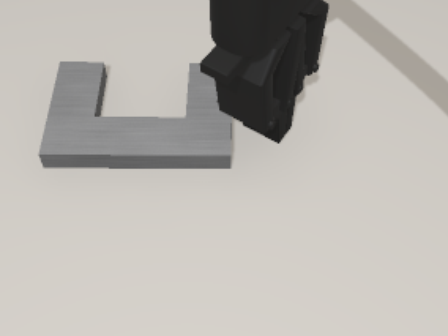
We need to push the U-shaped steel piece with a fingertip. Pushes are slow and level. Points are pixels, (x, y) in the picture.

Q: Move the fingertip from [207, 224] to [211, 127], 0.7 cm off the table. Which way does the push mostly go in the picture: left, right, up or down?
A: up

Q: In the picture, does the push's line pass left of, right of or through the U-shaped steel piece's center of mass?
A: Right of it

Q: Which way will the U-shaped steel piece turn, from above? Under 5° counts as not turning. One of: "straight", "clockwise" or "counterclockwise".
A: counterclockwise
